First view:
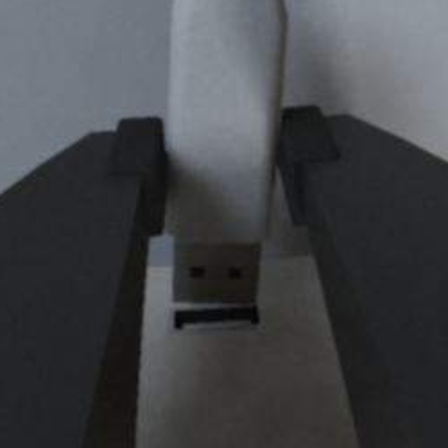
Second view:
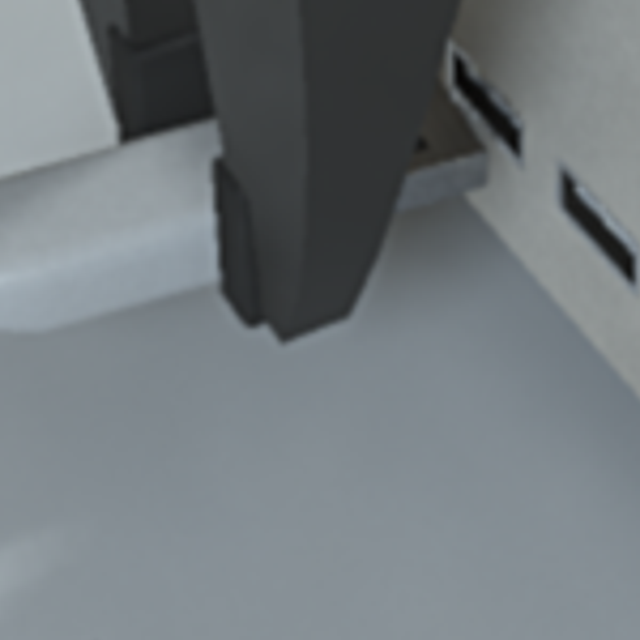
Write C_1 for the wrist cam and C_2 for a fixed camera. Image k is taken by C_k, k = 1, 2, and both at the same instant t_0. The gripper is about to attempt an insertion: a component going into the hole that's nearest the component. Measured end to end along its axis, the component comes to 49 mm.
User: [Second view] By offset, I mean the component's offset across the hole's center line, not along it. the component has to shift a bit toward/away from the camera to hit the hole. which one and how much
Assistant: toward, 1.3 mm

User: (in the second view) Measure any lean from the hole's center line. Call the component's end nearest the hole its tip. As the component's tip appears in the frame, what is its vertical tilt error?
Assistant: Tip tilted down

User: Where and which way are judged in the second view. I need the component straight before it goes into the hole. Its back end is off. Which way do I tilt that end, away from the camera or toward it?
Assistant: Toward the camera.

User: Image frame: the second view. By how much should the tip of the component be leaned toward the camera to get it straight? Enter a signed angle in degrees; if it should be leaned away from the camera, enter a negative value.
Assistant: -4.9°

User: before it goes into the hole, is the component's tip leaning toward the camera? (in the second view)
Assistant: yes

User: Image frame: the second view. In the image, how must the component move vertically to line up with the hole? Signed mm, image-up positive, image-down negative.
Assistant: +1.5 mm

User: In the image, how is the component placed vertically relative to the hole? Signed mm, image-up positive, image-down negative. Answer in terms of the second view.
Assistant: -1.5 mm
